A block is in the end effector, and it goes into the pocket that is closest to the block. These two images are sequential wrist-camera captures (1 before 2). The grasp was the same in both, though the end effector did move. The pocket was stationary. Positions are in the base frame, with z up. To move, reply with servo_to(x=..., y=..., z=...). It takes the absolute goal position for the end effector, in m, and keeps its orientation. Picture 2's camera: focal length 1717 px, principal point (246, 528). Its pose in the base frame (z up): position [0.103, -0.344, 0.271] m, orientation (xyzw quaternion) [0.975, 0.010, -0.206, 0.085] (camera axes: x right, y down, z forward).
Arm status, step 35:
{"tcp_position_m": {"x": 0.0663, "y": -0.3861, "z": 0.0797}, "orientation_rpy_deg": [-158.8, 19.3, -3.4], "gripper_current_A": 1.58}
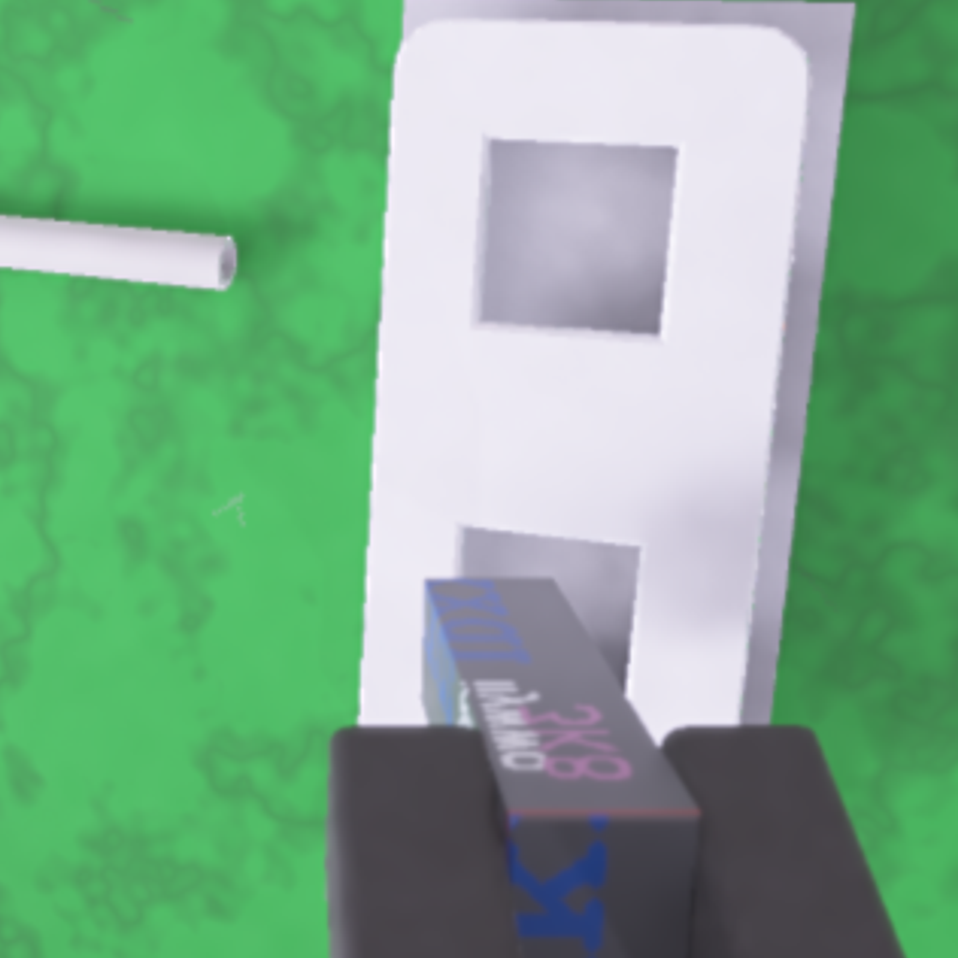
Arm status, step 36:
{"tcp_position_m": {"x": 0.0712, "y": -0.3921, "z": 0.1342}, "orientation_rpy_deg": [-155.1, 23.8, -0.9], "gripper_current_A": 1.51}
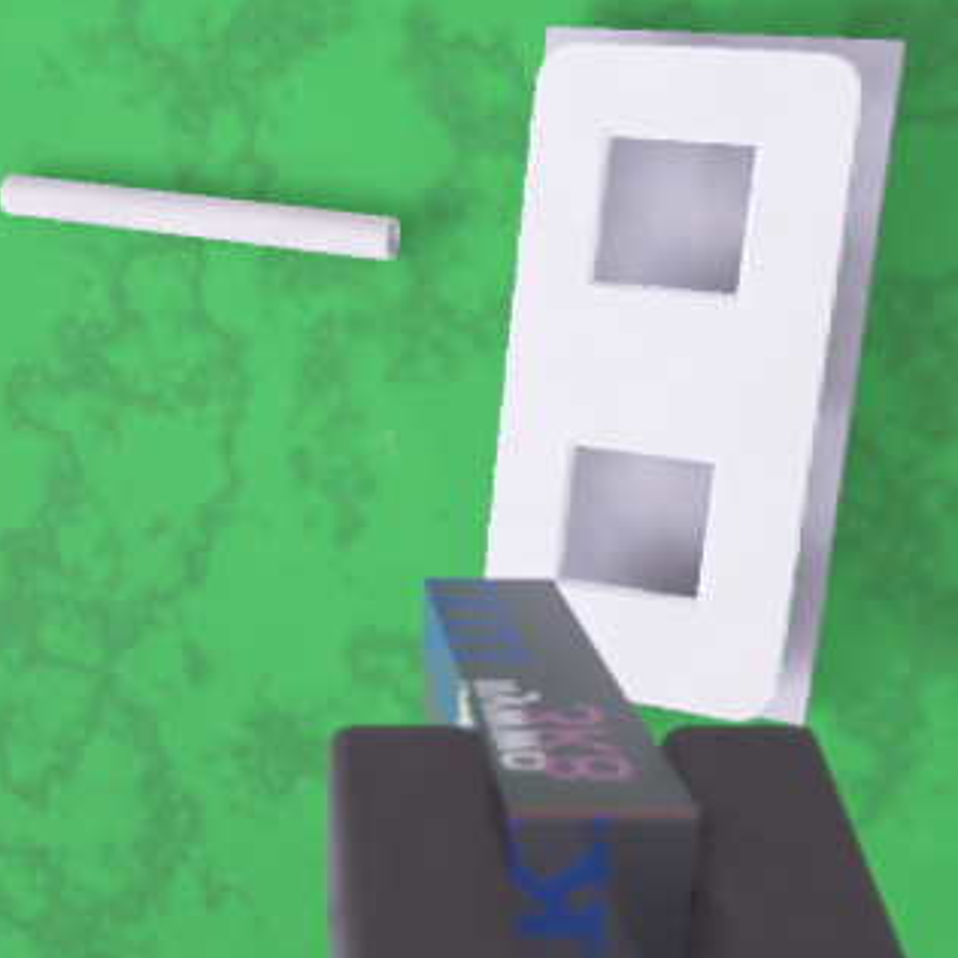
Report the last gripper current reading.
1.51 A
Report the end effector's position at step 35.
{"x": 0.0663, "y": -0.3861, "z": 0.0797}
